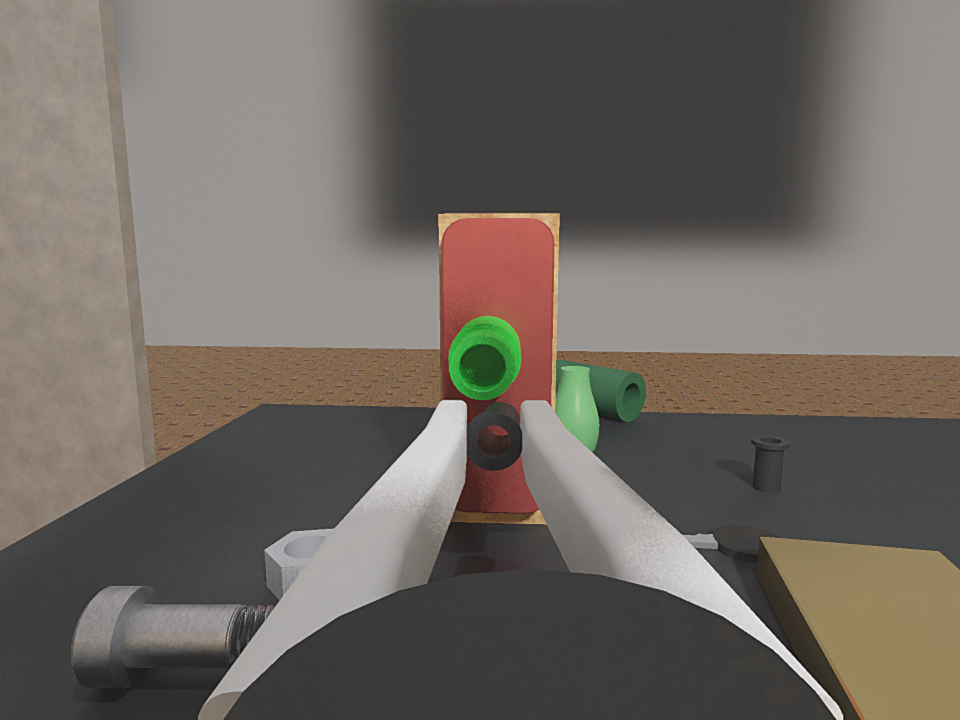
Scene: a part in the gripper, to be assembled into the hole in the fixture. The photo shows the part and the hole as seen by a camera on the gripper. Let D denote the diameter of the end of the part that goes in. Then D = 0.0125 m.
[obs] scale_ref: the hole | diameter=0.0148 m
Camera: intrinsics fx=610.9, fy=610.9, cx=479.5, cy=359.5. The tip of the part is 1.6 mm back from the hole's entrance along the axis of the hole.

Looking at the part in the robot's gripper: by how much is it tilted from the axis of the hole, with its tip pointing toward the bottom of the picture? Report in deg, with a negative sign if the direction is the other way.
1

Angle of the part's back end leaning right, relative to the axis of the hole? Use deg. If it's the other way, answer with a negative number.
-4

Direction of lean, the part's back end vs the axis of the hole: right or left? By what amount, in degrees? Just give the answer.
Left, 4°

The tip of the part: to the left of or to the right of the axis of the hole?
Right

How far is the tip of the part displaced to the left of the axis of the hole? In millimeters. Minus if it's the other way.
-6.1

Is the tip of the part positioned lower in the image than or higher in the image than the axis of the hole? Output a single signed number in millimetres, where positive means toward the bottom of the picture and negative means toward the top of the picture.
16.9

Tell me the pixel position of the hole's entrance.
(482, 368)

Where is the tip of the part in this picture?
(500, 420)

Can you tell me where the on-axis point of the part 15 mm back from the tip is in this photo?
(496, 433)

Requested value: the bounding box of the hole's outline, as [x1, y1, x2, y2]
[459, 345, 505, 390]

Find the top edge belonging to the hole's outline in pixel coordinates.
(482, 345)

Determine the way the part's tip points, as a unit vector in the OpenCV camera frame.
[0.12, -0.15, 0.98]

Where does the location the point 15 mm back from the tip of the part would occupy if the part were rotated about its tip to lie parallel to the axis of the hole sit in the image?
(499, 434)

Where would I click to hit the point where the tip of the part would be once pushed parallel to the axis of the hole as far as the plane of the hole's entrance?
(500, 419)
